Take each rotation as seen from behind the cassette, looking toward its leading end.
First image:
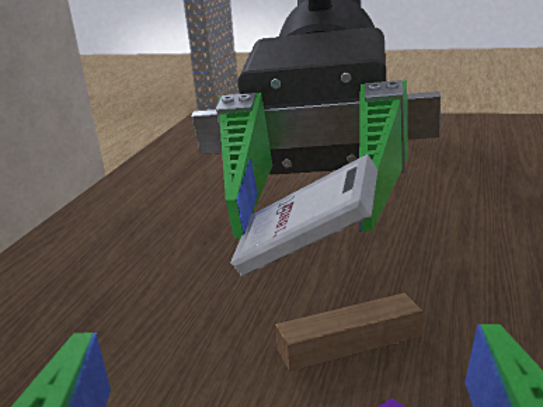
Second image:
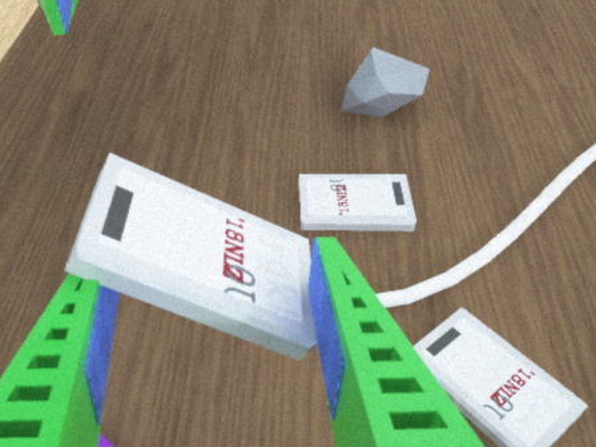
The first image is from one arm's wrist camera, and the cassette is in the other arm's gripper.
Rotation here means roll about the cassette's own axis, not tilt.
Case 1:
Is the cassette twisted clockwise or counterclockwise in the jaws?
clockwise

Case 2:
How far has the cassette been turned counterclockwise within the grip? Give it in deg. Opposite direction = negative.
-27.6
